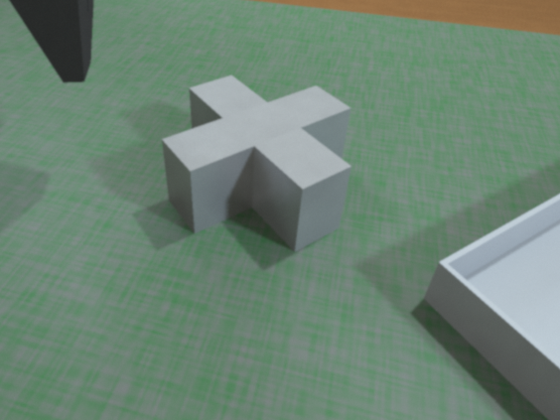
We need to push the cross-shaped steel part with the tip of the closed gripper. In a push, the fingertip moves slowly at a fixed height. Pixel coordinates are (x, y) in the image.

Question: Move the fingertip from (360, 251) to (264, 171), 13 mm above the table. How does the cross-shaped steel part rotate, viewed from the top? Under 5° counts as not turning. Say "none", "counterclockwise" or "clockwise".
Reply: none
